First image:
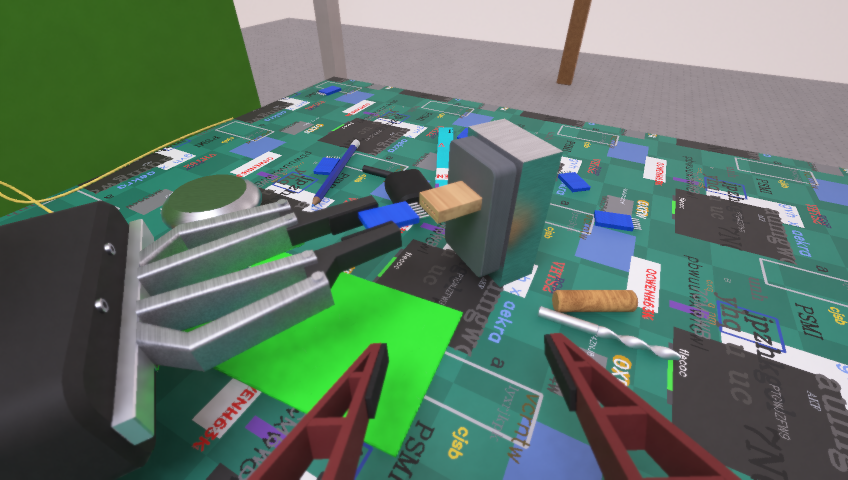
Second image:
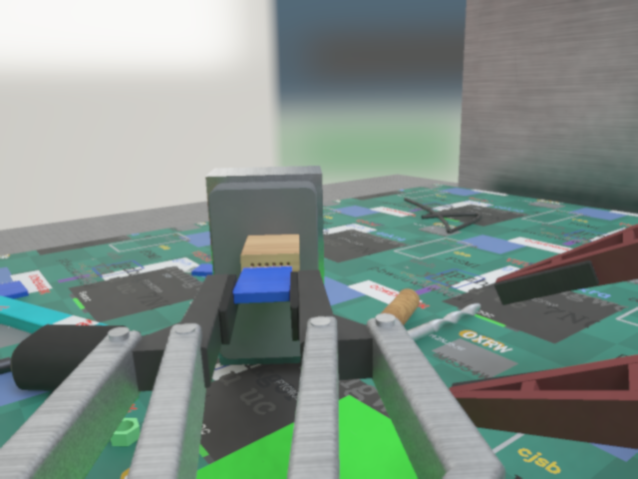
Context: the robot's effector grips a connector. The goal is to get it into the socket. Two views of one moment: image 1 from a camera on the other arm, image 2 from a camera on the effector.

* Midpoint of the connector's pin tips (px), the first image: (422, 209)
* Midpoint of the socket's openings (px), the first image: (428, 207)
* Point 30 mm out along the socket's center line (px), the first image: (375, 223)
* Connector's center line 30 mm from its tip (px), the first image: (368, 222)
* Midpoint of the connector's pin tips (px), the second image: (269, 267)
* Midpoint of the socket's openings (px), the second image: (270, 264)
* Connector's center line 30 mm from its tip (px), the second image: (262, 294)
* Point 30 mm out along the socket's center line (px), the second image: (265, 295)
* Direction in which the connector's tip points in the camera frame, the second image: [-0.02, -0.22, 0.98]
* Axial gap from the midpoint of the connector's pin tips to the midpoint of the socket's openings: 3 mm
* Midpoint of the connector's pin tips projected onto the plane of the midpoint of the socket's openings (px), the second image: (269, 264)
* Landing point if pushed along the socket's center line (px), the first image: (428, 207)
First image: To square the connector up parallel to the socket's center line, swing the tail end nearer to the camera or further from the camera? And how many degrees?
Further, 1°
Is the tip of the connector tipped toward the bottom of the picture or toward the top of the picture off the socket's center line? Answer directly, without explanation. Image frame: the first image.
Down
